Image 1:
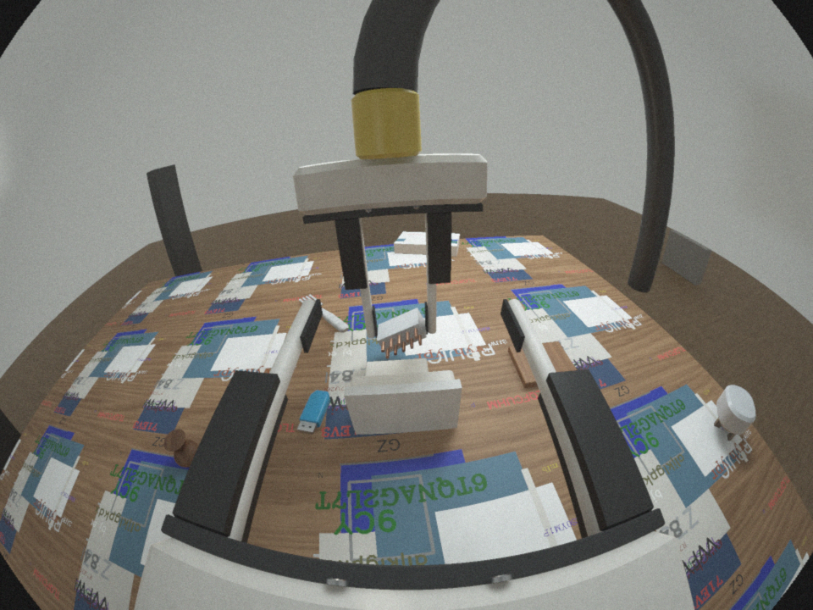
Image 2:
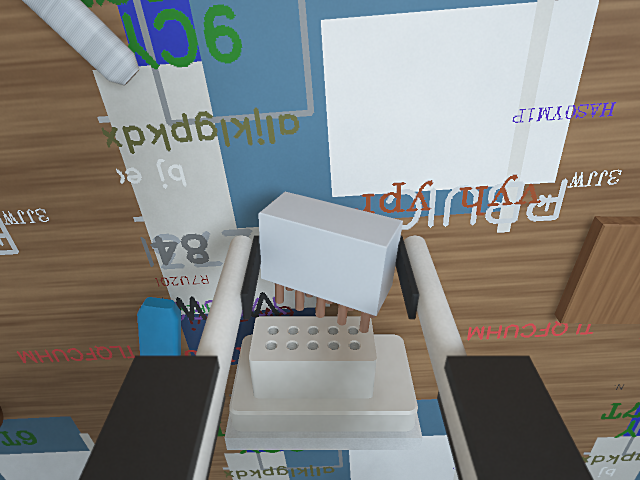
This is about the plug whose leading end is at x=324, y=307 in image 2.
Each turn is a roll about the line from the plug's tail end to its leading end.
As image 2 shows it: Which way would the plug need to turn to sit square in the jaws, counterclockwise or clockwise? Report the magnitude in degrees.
24° counterclockwise
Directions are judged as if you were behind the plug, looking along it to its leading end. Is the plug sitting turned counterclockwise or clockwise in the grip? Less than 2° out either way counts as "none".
Clockwise
